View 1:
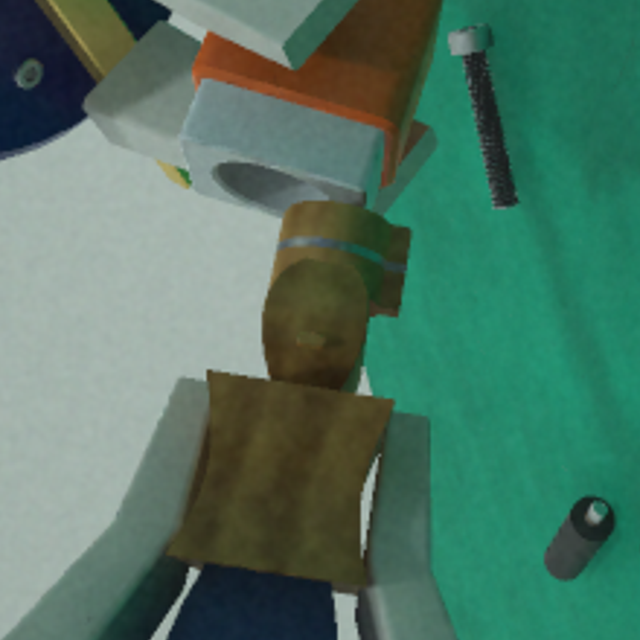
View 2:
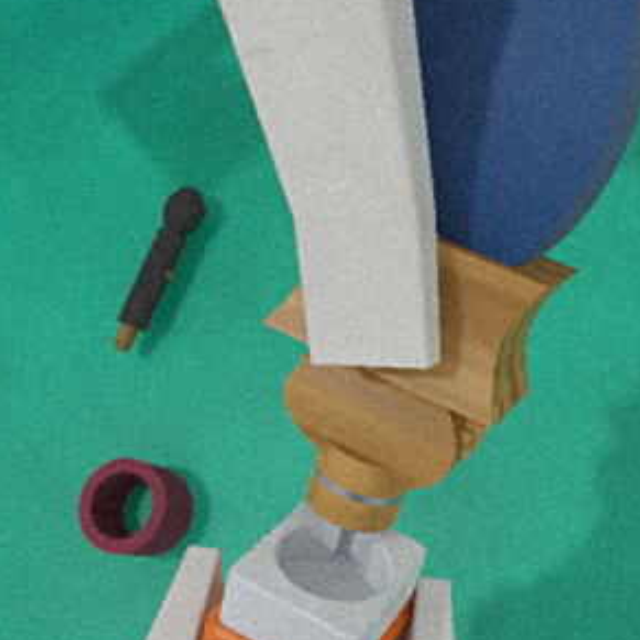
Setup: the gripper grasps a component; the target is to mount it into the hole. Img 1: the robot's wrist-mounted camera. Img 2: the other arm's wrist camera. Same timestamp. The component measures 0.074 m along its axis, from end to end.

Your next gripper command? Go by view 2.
Tilt the component's rear end 3 degrees to the left and 7 degrees toward the viewer, pivoting on its leading end. Shift the component 9 mm toward the viewer. Then push it straight in.
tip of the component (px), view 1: [339, 220]
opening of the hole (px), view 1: [274, 193]
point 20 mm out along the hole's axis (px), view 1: [217, 349]
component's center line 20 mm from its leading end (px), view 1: [308, 388]
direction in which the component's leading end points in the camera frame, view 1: [0.14, -0.92, 0.37]
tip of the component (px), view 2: [351, 507]
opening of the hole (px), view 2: [334, 558]
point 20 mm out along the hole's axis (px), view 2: [371, 430]
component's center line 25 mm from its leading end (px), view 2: [407, 342]
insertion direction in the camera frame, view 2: [-0.26, 0.84, 0.48]
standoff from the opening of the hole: 2 mm
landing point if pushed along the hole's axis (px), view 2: [347, 517]
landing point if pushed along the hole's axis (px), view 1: [344, 206]
